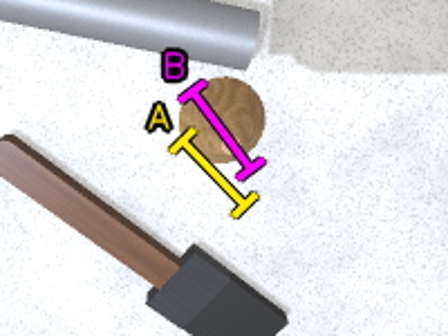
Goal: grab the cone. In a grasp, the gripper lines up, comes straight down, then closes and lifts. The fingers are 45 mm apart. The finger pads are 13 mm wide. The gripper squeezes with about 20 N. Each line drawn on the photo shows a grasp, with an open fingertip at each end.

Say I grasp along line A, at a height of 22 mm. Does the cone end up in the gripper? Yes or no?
No
